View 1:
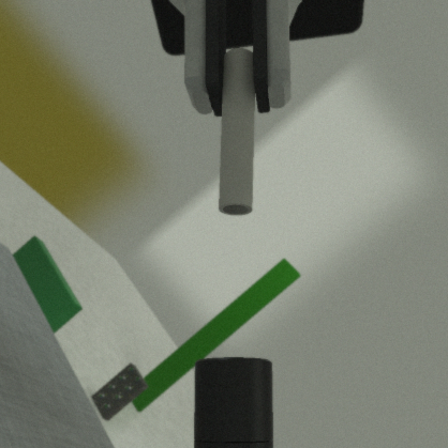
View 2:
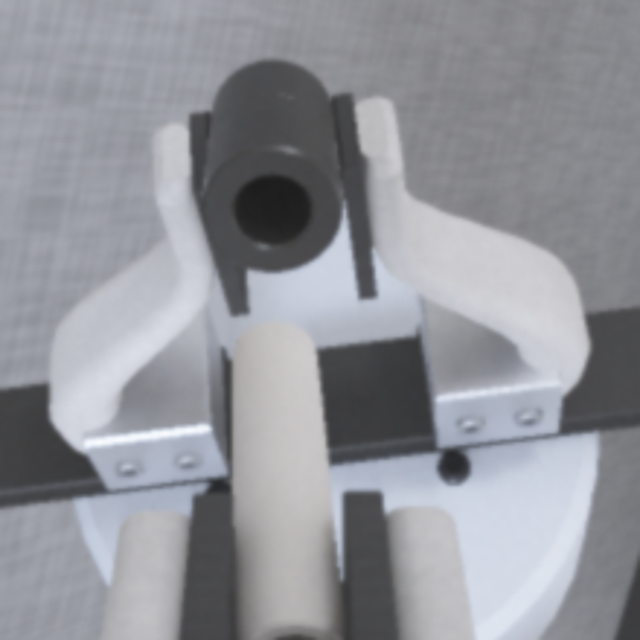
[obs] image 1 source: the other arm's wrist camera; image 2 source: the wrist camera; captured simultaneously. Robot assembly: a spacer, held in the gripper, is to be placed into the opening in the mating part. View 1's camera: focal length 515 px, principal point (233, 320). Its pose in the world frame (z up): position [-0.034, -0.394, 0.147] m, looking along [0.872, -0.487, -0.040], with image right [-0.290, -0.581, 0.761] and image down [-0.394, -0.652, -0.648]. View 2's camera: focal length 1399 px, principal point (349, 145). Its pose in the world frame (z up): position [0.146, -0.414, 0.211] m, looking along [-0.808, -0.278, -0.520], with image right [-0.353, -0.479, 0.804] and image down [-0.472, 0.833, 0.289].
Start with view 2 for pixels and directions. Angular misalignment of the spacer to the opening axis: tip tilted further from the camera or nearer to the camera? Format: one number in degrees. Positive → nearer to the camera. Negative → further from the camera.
1

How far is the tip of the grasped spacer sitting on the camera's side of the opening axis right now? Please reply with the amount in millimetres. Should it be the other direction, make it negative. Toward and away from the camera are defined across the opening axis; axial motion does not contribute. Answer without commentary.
2

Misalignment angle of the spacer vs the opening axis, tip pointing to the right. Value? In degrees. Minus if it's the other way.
-2

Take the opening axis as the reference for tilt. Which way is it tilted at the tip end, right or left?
left
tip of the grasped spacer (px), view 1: (235, 209)
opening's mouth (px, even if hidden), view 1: (233, 360)
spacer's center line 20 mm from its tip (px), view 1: (238, 109)
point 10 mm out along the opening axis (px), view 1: (233, 304)
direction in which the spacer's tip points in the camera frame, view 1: [-0.03, 0.99, -0.15]
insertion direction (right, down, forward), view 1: [0.00, 0.99, -0.17]
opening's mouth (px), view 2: (272, 212)
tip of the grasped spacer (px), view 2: (274, 357)
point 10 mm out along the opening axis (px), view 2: (272, 262)
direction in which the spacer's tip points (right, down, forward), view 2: [-0.08, -0.41, 0.91]
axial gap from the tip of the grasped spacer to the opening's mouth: 28 mm
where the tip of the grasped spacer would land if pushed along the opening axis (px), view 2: (273, 195)
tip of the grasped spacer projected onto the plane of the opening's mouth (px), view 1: (235, 361)

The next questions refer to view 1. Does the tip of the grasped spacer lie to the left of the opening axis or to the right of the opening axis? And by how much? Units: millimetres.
0 mm
